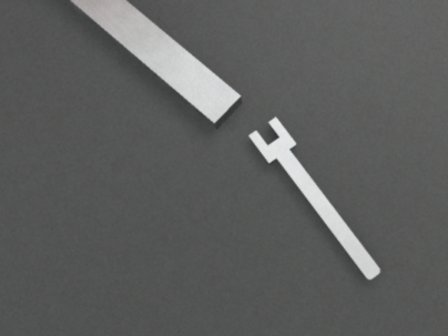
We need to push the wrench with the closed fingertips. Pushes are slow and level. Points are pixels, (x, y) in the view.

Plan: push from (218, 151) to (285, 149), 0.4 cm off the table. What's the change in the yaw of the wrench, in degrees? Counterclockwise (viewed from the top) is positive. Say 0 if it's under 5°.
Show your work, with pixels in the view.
In the view, it goes mostly right.
The center of mass is at (311, 192).
The push's line passes above the center of mass.
Pushing right, above the center of mass, turns it clockwise.
Answer: -16
